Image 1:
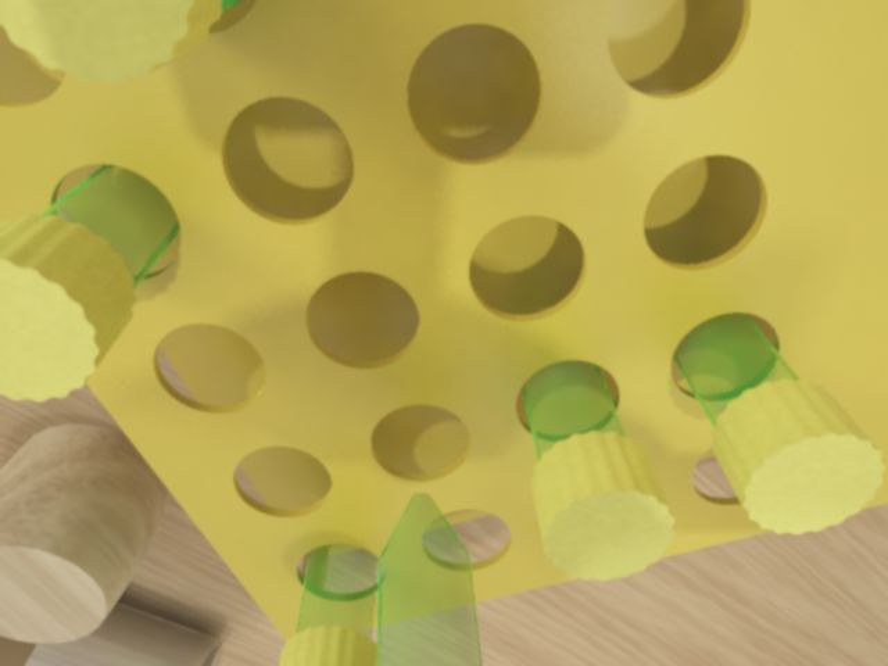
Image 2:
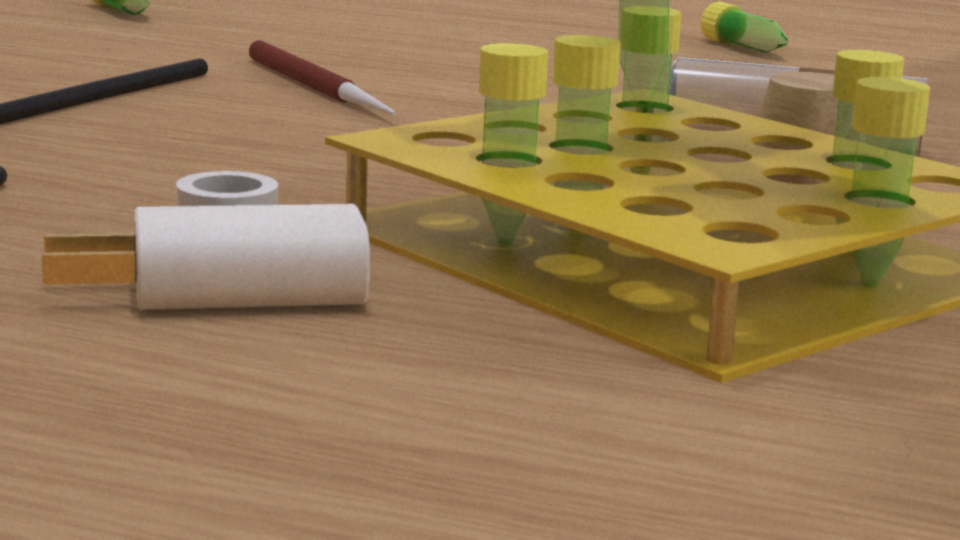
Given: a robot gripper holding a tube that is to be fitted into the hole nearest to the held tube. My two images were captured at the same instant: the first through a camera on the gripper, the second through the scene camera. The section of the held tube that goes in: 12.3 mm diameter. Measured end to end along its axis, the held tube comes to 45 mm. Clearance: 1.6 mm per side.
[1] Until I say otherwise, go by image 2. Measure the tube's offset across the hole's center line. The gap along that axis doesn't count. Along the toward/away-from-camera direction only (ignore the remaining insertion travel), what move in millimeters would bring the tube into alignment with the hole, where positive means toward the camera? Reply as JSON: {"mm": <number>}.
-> {"mm": 4}
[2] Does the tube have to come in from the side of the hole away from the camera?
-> Yes
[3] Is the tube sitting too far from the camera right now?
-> Yes
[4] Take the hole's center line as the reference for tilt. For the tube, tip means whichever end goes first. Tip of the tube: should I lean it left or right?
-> Left.
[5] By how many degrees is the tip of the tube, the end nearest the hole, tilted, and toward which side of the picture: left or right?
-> 3° to the right
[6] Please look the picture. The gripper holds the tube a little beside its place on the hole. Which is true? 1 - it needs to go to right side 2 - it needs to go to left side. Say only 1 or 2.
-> 1
